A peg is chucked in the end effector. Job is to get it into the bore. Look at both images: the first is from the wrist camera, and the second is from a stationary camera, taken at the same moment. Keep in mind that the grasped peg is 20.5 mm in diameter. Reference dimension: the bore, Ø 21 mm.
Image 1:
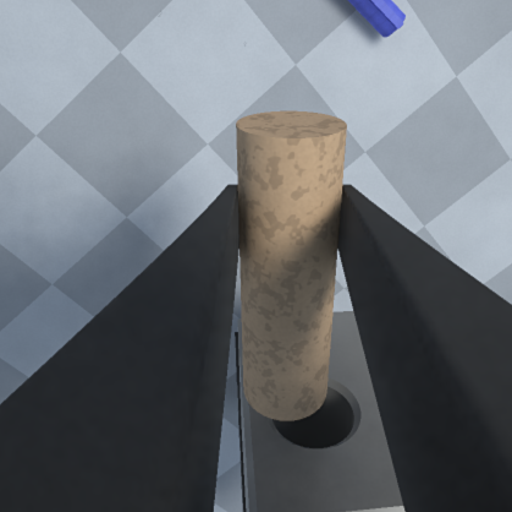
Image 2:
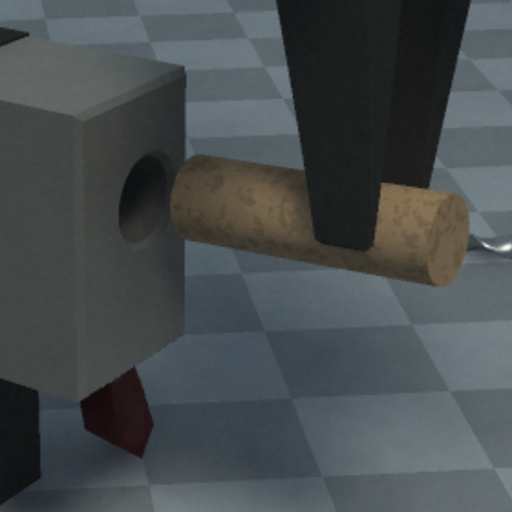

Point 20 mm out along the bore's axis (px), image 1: [315, 343]
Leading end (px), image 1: [285, 385]
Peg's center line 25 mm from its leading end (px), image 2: [286, 213]
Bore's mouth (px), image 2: [147, 200]
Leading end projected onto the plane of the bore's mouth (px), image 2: [164, 190]
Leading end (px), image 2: [194, 197]
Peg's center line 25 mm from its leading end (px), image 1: [287, 301]
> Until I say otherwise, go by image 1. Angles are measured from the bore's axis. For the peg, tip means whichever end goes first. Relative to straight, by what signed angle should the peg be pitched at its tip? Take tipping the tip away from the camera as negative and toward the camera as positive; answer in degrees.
+3°
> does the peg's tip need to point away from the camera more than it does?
no
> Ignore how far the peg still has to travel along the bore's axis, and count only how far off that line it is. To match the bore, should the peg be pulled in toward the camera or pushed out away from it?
Pushed out
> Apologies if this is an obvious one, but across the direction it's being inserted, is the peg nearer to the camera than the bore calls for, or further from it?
nearer
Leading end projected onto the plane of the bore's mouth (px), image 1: [284, 411]
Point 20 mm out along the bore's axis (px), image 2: [220, 218]
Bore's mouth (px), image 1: [312, 408]
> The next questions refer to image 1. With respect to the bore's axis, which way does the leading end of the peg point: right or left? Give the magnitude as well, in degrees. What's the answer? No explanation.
Left, 1°
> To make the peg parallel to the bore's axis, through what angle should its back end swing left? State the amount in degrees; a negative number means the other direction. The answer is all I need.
1
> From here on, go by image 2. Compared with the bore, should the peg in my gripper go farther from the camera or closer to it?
It should go closer to the camera.
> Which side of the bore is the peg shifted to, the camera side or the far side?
The far side, 6 mm.
